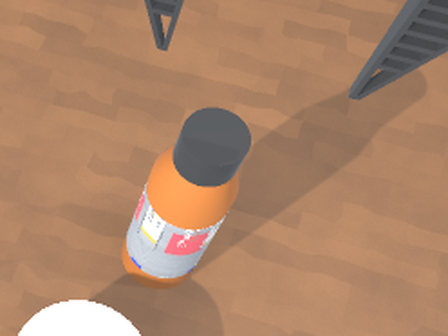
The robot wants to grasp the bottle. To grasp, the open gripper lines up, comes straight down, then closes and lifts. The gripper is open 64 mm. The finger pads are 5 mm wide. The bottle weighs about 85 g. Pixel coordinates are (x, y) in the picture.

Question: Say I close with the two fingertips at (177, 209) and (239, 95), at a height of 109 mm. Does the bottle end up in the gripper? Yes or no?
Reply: Yes
